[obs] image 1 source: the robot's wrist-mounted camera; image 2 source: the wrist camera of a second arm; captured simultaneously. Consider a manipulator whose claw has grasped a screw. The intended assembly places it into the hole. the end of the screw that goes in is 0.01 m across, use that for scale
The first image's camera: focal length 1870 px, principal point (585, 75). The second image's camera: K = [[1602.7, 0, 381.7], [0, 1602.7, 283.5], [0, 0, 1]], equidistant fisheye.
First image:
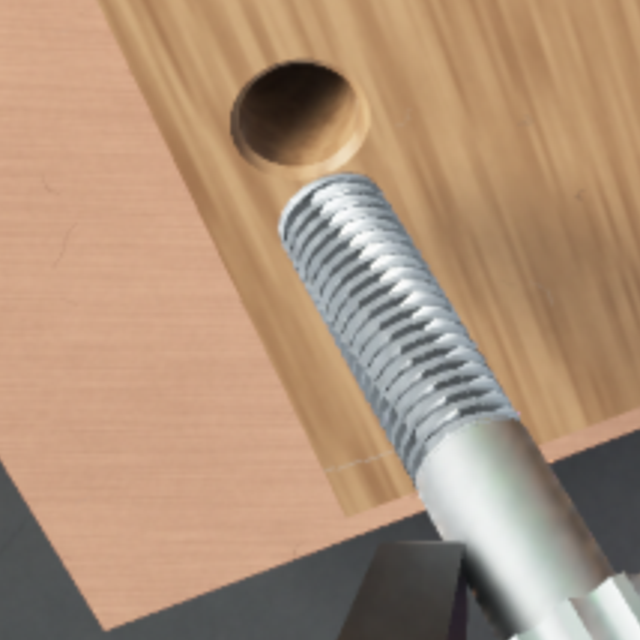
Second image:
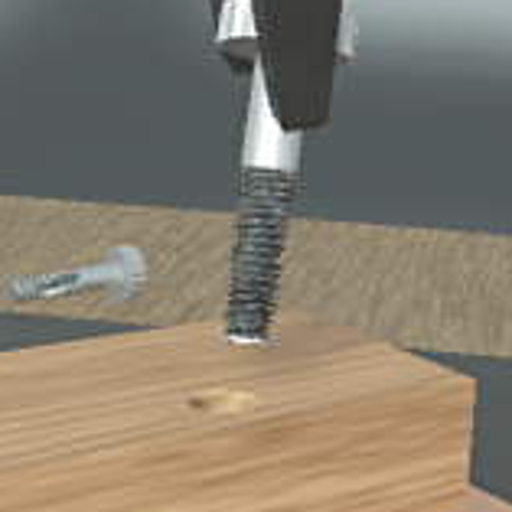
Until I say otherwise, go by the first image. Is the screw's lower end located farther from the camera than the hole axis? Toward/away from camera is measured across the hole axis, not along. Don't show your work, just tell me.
Yes

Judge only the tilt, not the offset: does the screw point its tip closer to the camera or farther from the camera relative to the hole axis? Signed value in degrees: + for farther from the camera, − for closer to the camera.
-13

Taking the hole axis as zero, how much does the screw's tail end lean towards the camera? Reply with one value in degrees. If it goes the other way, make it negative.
-13

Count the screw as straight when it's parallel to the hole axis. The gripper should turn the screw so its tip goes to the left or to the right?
So the tip goes to the right.

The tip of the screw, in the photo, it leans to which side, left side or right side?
left
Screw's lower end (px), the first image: (329, 212)
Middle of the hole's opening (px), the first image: (300, 120)
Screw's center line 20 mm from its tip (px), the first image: (421, 372)
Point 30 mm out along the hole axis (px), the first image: (338, 315)
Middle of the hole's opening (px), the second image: (225, 402)
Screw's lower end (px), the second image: (245, 343)
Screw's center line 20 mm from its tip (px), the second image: (261, 227)
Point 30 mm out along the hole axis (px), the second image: (230, 229)
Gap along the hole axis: 9.8 mm
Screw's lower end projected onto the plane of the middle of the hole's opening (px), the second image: (243, 398)
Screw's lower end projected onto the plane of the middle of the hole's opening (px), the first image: (317, 154)

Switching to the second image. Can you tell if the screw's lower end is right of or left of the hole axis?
Right

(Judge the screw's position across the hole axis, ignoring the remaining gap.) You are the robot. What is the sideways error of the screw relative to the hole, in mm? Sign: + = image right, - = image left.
+3.2 mm
